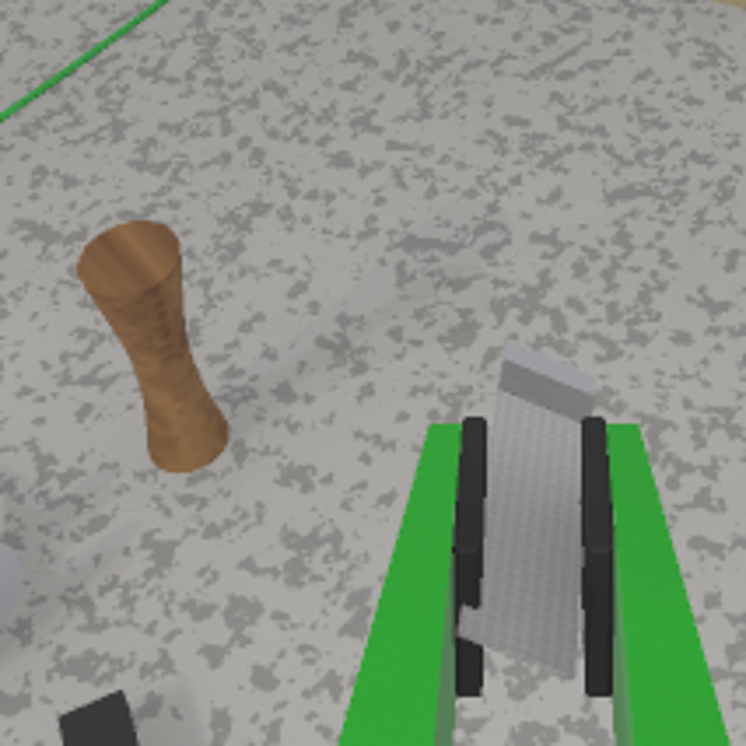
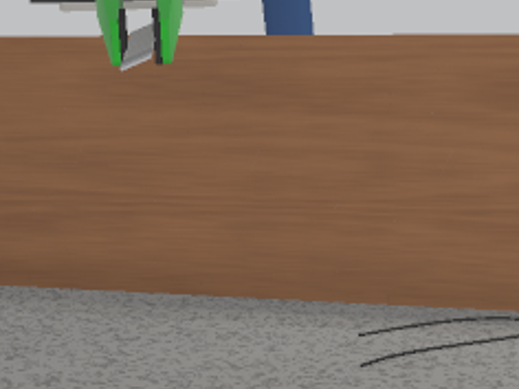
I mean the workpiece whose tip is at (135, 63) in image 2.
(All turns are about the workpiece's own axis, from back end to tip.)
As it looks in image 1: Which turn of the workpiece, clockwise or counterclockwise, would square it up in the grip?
counterclockwise
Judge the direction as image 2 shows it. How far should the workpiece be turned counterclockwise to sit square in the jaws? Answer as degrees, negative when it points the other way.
-23
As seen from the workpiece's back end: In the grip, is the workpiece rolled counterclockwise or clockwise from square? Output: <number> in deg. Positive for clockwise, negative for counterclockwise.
23
